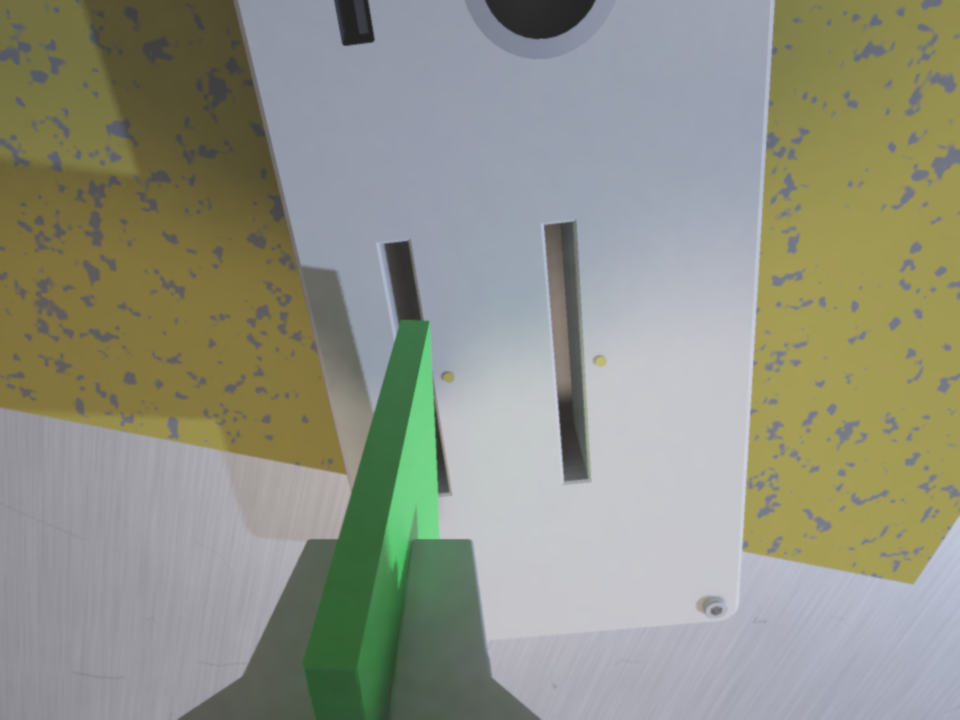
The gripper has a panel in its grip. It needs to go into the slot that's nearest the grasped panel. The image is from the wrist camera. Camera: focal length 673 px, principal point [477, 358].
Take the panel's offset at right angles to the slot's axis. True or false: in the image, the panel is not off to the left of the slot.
True
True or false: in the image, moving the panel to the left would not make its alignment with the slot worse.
True
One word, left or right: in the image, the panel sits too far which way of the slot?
right
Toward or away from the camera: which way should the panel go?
Toward the camera
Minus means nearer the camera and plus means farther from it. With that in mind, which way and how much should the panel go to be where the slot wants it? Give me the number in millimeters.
-7.8 mm
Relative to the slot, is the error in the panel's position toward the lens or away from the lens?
Away from the lens
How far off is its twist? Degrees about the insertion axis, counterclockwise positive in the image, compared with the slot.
-7
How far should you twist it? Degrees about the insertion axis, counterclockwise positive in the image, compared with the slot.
+7
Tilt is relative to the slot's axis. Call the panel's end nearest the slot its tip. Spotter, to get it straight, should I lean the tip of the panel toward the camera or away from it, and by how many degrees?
Away from the camera, 8°
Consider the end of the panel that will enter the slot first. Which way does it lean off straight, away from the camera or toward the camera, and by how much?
Toward the camera, 8°
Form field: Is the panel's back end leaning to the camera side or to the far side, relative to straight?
The back end leans 8° to the far side.
